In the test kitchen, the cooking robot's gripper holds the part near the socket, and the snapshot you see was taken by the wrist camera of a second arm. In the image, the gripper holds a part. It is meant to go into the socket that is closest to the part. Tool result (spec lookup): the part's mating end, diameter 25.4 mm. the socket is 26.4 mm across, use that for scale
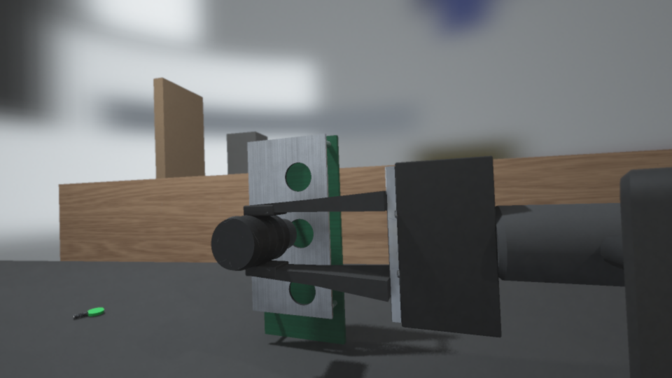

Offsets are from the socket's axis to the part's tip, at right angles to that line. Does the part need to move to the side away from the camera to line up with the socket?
No
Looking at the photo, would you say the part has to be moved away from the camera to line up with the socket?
No
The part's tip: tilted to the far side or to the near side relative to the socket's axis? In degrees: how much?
Far side, 1°
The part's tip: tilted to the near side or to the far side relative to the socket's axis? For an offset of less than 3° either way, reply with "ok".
ok
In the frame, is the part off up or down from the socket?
up
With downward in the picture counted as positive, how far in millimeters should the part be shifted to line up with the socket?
+3.7 mm
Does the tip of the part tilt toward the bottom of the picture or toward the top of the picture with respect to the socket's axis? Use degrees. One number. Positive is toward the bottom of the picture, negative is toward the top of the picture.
2
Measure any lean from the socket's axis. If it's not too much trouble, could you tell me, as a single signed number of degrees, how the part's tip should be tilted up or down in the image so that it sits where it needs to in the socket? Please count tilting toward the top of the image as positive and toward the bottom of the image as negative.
+2°
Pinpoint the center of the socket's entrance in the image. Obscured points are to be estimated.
(300, 233)
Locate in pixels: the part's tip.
(283, 233)
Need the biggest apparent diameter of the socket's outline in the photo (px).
30 px
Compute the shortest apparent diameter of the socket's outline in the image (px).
26 px
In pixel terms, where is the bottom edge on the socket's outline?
(303, 247)
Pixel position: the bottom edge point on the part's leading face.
(287, 247)
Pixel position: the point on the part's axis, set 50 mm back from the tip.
(248, 241)
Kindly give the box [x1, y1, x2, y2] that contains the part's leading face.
[271, 219, 296, 248]
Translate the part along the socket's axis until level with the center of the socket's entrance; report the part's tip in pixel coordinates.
(294, 230)
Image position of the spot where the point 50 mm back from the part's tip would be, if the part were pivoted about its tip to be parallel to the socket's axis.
(247, 243)
